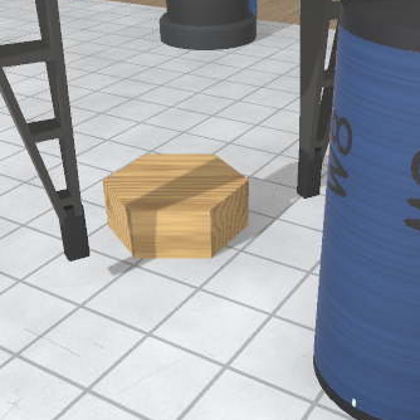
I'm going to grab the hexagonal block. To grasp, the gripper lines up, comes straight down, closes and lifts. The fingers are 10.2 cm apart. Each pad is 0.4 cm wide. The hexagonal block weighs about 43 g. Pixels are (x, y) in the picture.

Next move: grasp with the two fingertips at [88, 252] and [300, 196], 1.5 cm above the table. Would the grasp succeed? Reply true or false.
false
